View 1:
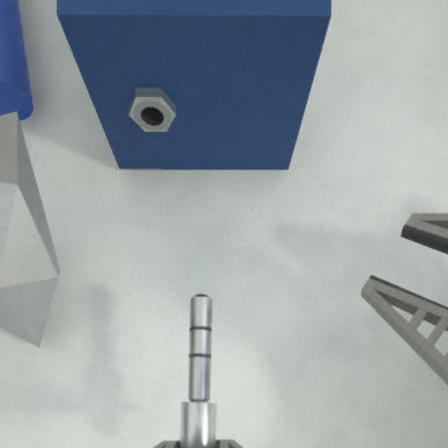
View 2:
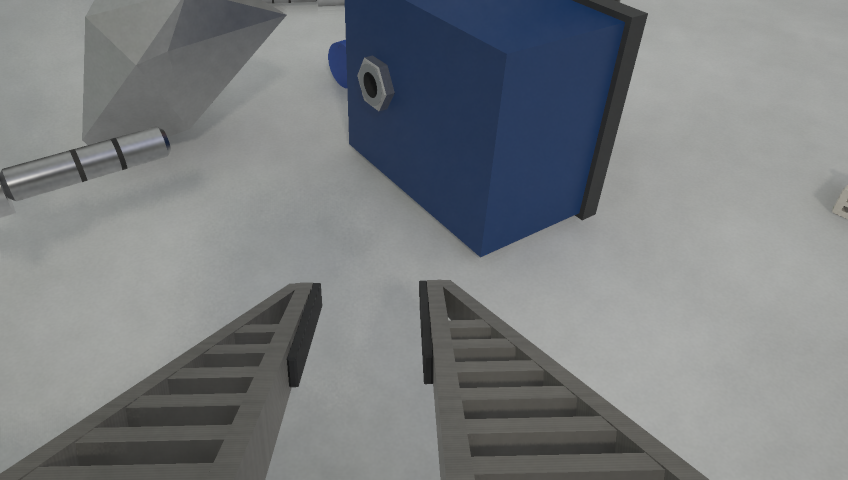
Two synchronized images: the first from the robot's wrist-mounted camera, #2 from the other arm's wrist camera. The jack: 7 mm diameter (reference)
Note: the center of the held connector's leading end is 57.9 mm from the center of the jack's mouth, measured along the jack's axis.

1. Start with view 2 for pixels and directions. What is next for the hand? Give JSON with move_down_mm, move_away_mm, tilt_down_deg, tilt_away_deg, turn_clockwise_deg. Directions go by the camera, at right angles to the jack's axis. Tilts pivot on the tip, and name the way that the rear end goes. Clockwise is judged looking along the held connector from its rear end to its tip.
{"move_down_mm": -0.3, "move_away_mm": 17.5, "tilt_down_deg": -1, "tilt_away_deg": -2, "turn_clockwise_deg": 0}
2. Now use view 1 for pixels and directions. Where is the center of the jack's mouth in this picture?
(152, 116)
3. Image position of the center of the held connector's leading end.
(201, 296)
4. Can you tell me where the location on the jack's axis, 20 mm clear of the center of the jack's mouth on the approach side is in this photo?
(152, 181)
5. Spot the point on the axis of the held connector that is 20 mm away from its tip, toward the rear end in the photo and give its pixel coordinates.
(199, 367)
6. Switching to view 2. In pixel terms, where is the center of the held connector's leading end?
(166, 140)
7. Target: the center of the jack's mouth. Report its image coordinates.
(370, 85)
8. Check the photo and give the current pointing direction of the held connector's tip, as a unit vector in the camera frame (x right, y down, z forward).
[0.84, -0.35, 0.42]
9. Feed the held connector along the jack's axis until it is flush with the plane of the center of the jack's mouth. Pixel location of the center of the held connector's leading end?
(403, 77)
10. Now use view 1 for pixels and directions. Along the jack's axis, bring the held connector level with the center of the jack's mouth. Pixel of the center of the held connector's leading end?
(201, 92)
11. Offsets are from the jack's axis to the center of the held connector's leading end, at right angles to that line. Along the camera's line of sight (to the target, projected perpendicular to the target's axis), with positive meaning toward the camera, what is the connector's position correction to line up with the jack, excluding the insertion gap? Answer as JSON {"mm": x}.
{"mm": -10.0}
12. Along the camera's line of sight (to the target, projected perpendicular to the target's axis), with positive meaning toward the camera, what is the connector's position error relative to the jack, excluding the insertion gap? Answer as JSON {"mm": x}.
{"mm": 10.0}
